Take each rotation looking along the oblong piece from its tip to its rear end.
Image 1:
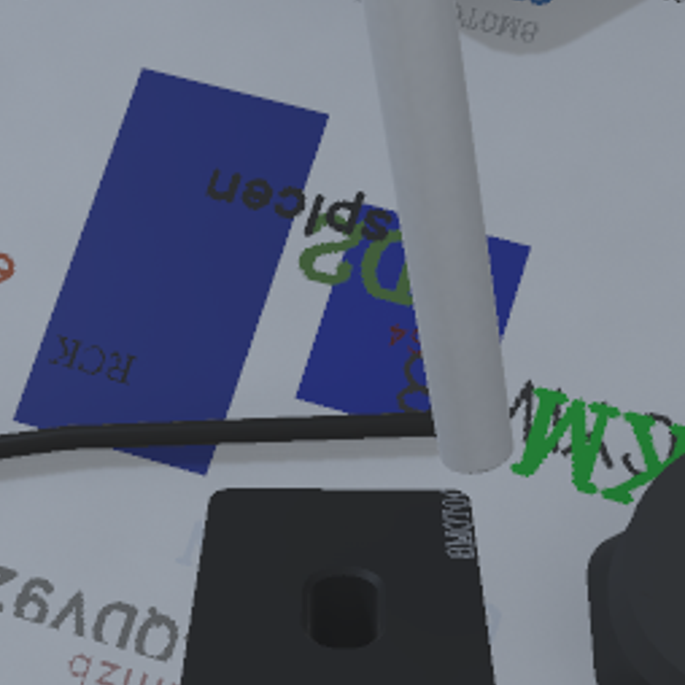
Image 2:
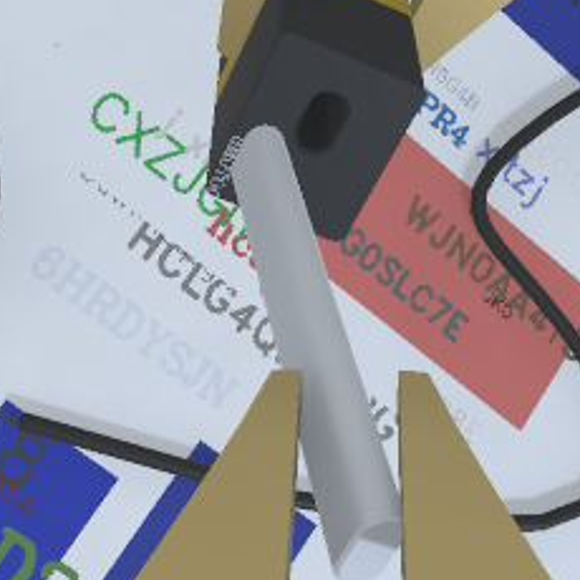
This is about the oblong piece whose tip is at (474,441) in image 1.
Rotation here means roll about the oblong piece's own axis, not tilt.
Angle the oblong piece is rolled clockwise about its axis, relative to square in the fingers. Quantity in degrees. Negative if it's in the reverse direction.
-25
